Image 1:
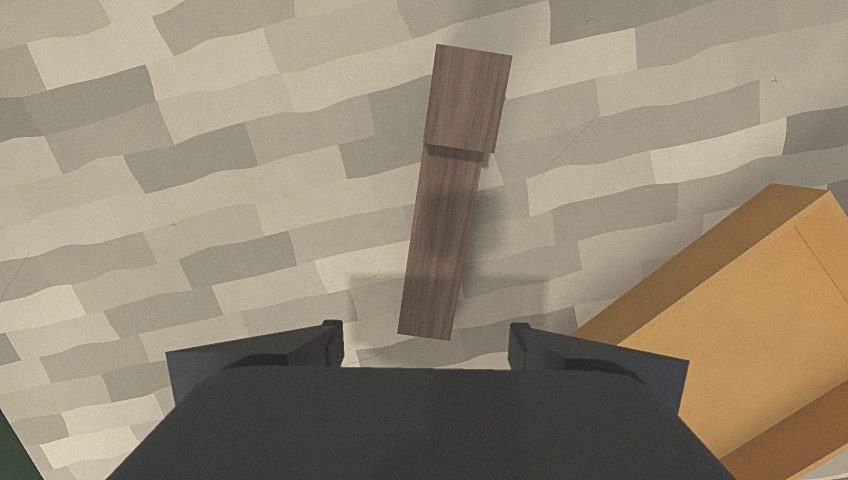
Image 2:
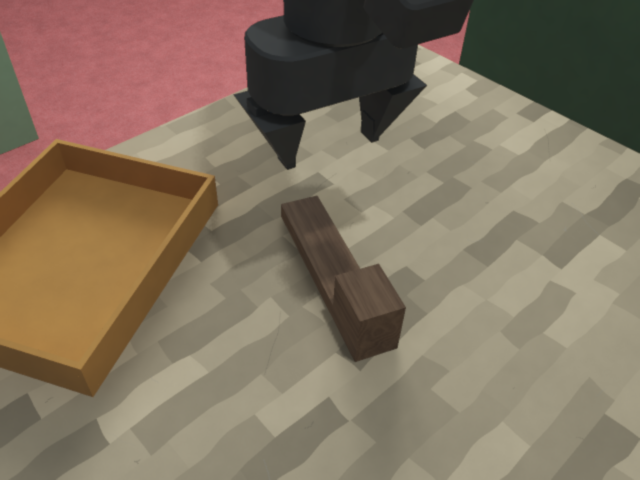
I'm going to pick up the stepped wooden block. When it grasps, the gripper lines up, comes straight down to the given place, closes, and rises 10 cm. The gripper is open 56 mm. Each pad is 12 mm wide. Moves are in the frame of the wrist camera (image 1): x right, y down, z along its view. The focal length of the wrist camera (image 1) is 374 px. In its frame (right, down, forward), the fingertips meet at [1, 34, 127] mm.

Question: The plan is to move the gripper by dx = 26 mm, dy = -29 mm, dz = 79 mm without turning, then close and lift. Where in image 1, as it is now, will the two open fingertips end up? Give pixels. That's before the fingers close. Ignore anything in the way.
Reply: [421, 248] and [523, 249]

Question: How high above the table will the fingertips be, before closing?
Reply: 8 mm

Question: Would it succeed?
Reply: No

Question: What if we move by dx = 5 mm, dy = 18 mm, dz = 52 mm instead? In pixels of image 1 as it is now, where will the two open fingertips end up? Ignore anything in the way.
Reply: [377, 347] and [494, 349]

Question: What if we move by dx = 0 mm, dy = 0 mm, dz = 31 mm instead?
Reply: [359, 319] and [491, 321]

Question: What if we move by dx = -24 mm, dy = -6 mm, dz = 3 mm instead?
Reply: [277, 318] and [437, 321]

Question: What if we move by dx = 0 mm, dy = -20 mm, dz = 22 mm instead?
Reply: [355, 273] and [495, 275]

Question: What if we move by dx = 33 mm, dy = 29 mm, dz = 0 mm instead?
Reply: [441, 424] and [606, 427]

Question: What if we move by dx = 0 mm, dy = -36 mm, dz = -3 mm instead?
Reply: [341, 233] and [510, 235]

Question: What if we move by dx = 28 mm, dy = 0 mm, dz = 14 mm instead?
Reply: [426, 328] and [575, 331]
